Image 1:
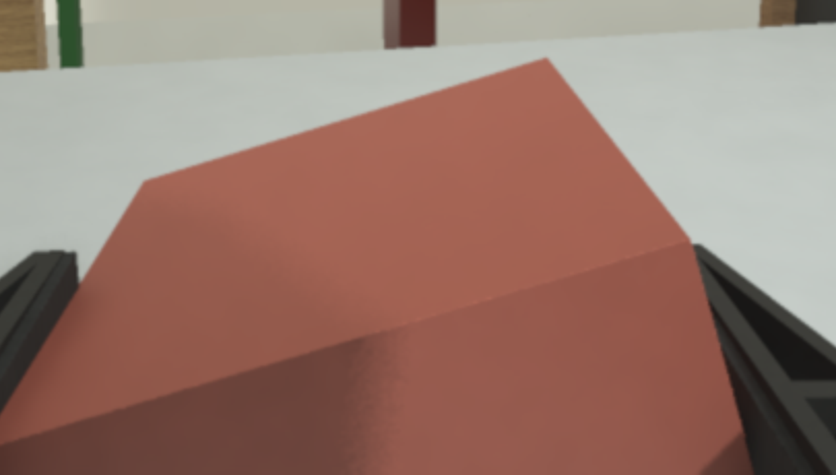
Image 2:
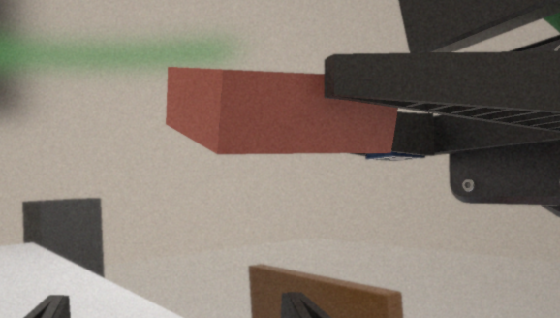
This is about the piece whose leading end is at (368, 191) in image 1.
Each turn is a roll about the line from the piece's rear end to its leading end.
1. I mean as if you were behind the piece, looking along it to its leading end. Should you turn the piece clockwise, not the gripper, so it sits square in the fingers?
yes
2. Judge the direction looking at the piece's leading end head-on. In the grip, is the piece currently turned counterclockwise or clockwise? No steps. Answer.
clockwise
